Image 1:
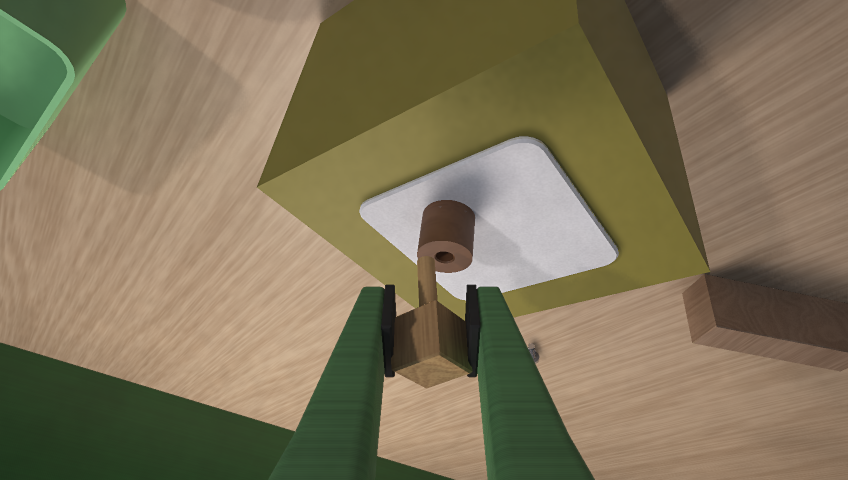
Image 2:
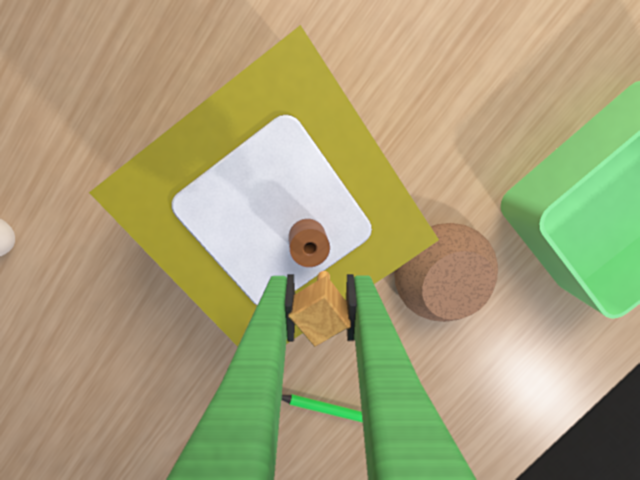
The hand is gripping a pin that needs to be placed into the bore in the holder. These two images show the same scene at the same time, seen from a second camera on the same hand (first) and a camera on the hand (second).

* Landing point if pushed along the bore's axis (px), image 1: (428, 238)
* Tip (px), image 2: (323, 276)
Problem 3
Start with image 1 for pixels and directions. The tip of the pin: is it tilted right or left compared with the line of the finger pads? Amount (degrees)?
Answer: Left, 3°
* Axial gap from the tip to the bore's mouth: 7.5 mm
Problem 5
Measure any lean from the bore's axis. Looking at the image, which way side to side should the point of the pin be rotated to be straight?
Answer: Right
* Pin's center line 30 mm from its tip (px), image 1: (432, 369)
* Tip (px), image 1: (425, 261)
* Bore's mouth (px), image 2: (310, 248)
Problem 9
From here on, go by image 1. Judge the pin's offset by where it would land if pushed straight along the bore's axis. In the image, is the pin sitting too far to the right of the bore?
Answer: No
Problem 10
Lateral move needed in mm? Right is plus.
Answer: 4.9 mm
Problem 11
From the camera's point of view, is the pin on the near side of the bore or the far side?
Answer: The near side.
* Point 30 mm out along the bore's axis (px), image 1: (434, 357)
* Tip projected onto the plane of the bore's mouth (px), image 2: (321, 268)
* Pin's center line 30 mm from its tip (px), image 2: (319, 320)
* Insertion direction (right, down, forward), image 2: [-0.10, -0.32, 0.94]
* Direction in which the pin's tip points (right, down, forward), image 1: [-0.05, -0.78, 0.63]
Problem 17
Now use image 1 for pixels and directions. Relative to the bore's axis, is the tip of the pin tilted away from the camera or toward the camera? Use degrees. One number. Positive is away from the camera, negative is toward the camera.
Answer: 3
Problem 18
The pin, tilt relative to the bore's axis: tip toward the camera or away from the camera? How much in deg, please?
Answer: Away, 3°
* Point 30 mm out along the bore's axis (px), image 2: (317, 281)
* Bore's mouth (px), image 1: (444, 257)
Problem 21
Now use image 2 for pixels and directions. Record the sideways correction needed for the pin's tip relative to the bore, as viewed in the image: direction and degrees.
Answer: Left, 9°
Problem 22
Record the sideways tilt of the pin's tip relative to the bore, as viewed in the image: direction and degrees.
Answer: Right, 9°
